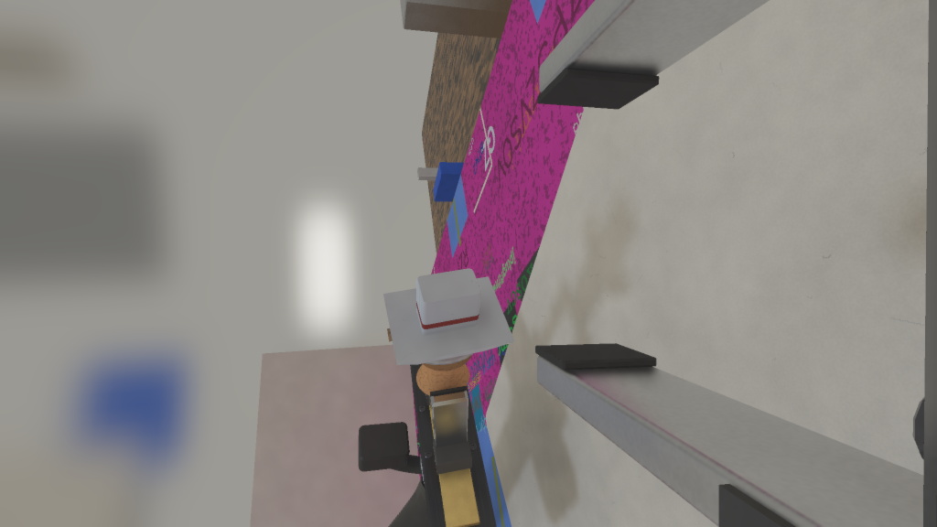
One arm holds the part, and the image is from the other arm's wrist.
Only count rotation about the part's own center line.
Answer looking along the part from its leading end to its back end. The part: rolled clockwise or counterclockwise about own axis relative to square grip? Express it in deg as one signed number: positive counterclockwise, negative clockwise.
5
